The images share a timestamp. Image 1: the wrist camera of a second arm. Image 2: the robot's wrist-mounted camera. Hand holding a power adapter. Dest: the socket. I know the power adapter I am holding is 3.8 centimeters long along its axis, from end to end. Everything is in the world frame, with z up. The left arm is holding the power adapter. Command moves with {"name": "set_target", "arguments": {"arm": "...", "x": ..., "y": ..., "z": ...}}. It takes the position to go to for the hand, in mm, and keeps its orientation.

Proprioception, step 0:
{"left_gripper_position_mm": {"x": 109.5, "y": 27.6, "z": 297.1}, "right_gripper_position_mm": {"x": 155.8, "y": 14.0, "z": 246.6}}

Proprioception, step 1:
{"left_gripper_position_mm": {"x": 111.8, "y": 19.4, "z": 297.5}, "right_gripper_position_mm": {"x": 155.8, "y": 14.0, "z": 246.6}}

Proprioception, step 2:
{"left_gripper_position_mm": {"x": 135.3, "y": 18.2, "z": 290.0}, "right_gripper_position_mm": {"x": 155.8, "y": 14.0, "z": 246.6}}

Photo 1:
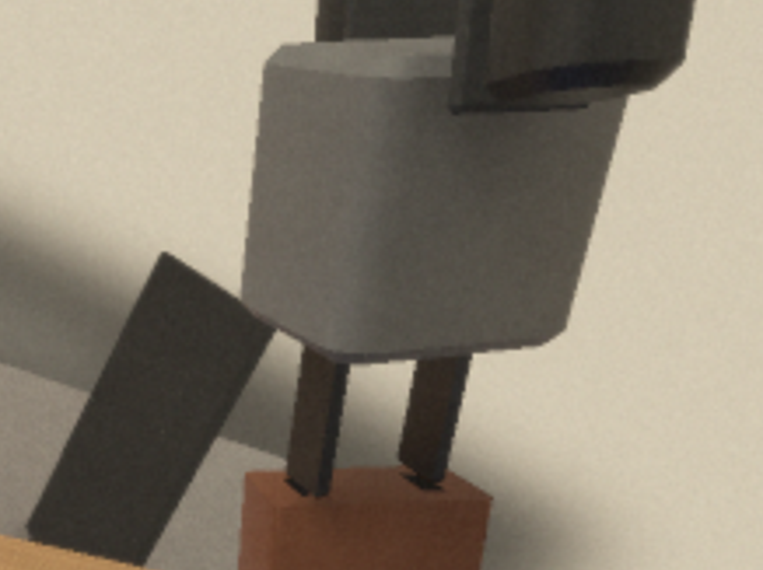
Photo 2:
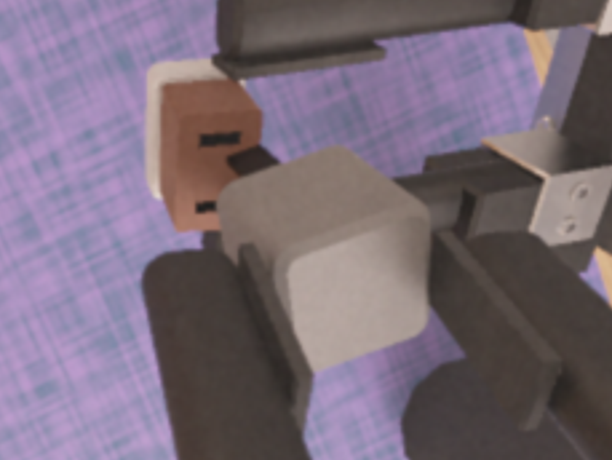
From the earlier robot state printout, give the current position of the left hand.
{"x": 135.3, "y": 18.2, "z": 290.0}
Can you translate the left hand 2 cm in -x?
{"name": "set_target", "arguments": {"arm": "left", "x": 115.3, "y": 18.2, "z": 290.0}}
